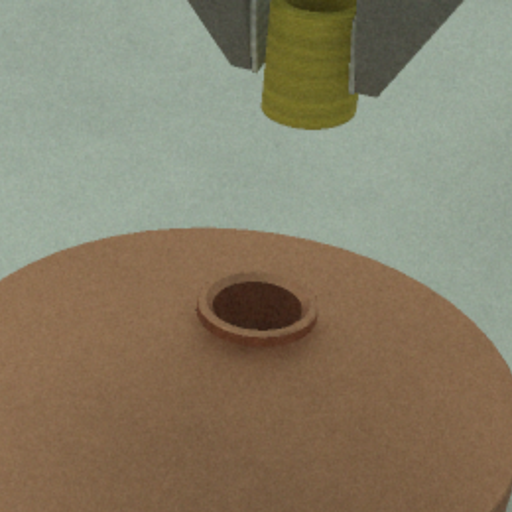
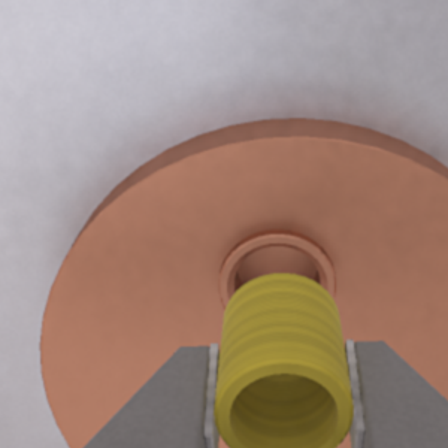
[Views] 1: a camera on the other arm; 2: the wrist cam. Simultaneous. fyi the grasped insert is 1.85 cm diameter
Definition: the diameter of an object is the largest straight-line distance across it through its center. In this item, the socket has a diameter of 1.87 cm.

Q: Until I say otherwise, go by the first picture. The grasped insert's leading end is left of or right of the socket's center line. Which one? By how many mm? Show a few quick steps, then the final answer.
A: Leading end at (308, 107), socket at (257, 300)
Gap along the axis ≈ 36.8 mm
Pushed straight in, it lands at (288, 267)
Its miss has a component of 26.6 px right
Scale that way ≈ 4.75 px/mm
Offset = 26.6 / 4.75 = 5.6 mm
Answer: Right, 5.6 mm
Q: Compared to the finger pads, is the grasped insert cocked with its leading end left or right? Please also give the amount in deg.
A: 0 degrees
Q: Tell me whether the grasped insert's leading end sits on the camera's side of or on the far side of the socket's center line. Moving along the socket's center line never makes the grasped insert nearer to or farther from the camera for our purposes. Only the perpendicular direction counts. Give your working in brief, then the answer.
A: The first picture: leading end at (308, 107), socket at (257, 300)
The second picture: leading end at (281, 323), socket at (277, 288)
Let g be the gap along the axis, d the offset away from the first picture's camera, and s the offset to the right in the first picture
s ≈ 5.6 mm
In the first picture it looks 38.2 mm out along the axis: 0.83 g + 0.55 d - 0.01 s = 38.2
In the second picture it looks 5.6 mm out along the axis: 0.5 g - 0.81 d - 0.3 s = 5.6
Solving: g = 36.9 mm, d = 13.8 mm
Answer: Far side
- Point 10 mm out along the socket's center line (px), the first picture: (262, 259)
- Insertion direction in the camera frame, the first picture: [0.02, 0.74, 0.67]
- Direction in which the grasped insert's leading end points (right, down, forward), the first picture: [0.03, 0.73, 0.68]
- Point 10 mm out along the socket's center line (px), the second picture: (277, 313)
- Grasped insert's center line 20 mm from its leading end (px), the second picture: (283, 408)
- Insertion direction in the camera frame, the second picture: [-0.02, -0.41, 0.91]
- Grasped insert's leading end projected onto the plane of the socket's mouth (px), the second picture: (279, 225)
